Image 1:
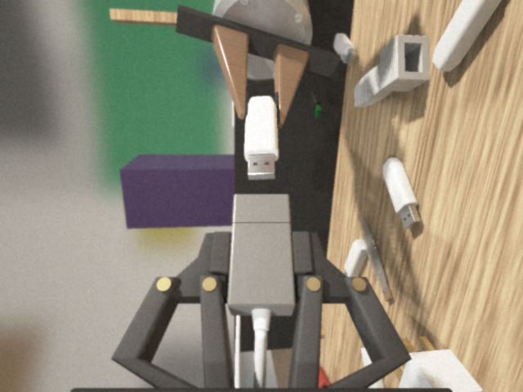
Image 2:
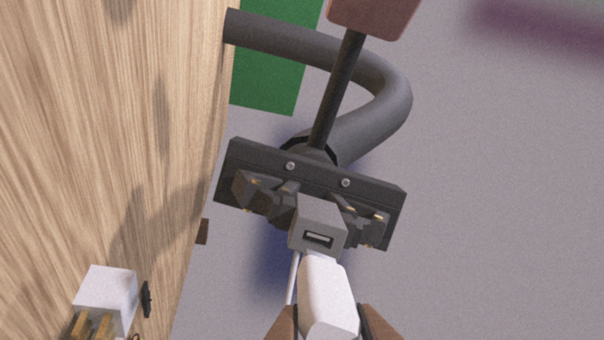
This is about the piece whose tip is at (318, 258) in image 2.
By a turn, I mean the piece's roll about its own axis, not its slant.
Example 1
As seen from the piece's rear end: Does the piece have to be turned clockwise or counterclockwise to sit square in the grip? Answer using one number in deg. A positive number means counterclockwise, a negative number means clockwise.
+22
